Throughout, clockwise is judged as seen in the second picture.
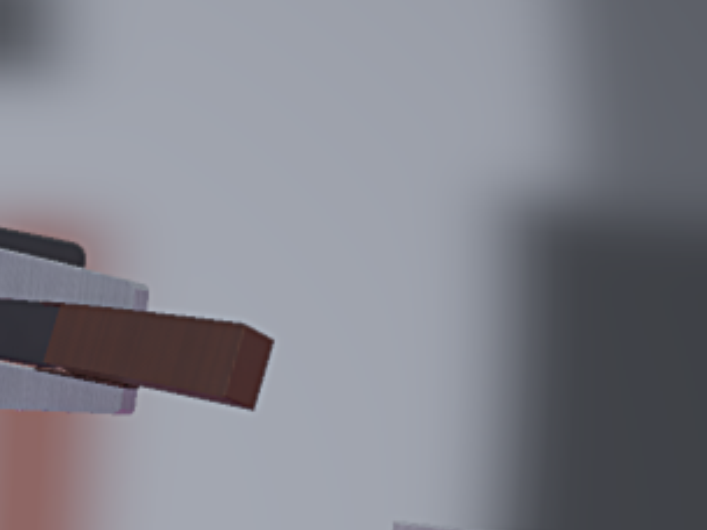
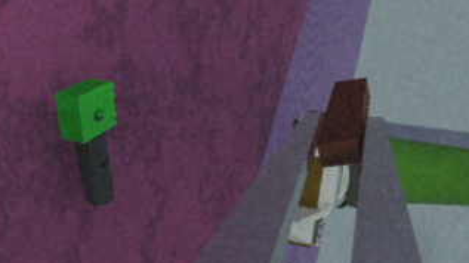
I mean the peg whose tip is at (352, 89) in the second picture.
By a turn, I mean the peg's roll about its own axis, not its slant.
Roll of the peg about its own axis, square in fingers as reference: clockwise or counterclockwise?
Counterclockwise
